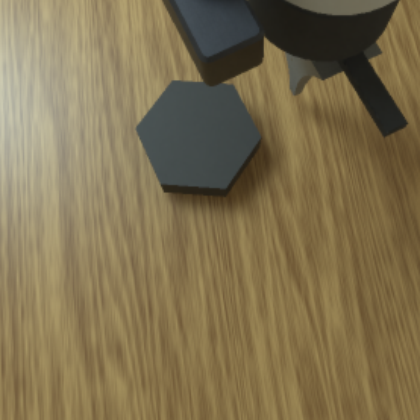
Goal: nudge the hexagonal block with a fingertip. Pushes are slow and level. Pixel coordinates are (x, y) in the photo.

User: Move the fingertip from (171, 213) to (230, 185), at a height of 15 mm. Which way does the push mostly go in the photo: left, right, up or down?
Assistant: right

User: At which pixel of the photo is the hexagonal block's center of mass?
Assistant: (198, 137)

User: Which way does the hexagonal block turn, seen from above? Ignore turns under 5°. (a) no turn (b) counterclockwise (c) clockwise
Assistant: b
